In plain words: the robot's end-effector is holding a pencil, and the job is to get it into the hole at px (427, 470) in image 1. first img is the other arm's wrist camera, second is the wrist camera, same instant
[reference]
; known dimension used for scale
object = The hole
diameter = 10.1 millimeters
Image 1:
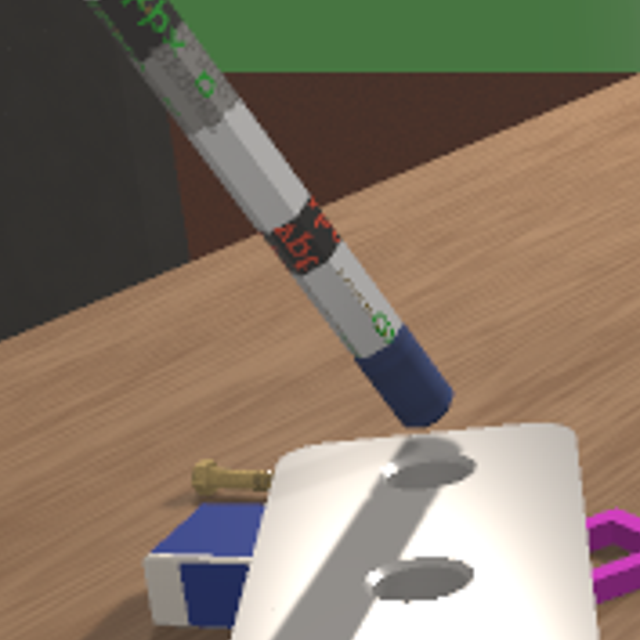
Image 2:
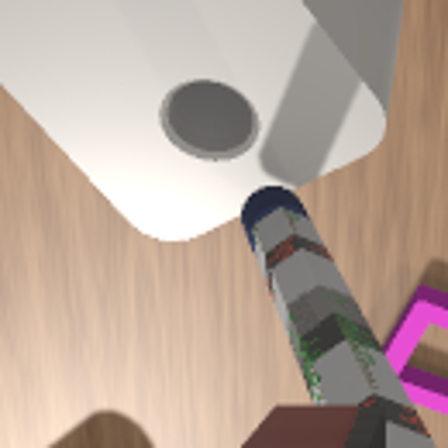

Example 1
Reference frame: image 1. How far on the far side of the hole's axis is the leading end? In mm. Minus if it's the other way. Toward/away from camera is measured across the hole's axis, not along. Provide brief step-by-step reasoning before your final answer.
Image 1: leading end at x=431, y=412, hole at x=427, y=470
Image 2: leading end at x=272, y=214, hole at x=209, y=120
Let g be the gap along the axis, d the offset away from image 1's camera, and s the offset to the right in image 1
s ≈ 1.3 mm
In image 1 it looks 7.2 mm out along the axis: 0.93 g + 0.36 d = 7.2
In image 2 it looks 10.1 mm across the axis (right is positive): 0.8 d - 0.6 s = 10.1
Solving: g = 2.5 mm, d = 13.6 mm
Answer: 13.6
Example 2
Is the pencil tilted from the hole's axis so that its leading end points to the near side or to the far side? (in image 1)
far side
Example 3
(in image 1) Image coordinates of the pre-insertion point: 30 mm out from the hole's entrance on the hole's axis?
x=399, y=225
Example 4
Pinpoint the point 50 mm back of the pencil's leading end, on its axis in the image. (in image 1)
x=200, y=100
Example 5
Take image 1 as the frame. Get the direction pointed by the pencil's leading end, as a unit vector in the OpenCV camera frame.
[0.58, 0.66, 0.48]
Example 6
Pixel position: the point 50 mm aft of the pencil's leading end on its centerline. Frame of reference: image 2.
x=325, y=327
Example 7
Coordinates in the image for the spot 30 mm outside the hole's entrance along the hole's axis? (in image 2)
x=164, y=283
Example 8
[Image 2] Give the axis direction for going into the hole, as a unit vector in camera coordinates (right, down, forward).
[-0.02, -0.64, 0.76]
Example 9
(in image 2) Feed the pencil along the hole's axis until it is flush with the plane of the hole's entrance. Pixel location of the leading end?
x=274, y=202
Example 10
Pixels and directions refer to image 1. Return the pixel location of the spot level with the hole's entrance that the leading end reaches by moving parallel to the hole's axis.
x=433, y=431
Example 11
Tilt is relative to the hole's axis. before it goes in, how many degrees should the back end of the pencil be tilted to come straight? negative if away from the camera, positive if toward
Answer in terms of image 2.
-28°
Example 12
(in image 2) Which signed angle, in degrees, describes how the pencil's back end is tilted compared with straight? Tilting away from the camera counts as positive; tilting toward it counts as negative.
-28°
